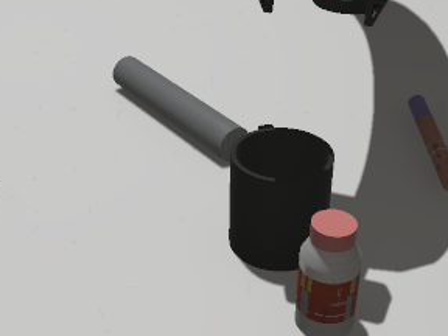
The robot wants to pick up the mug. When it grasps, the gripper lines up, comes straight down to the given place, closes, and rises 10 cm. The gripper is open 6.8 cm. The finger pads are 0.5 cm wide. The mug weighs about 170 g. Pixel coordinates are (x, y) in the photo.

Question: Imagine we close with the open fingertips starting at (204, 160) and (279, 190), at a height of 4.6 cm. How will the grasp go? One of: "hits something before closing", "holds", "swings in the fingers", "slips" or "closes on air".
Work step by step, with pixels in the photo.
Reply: Way in: clear.
The fingers overlap it by 3.1 cm from their tips.
Width at the pads: 0.3 cm
Once gripped, the pads press on it head-on.
Weight: about 170 g
Center of mass: (277, 199), 3.1 cm horizontally from the middle of where it's gripped
The pads can hold that.
Answer: holds
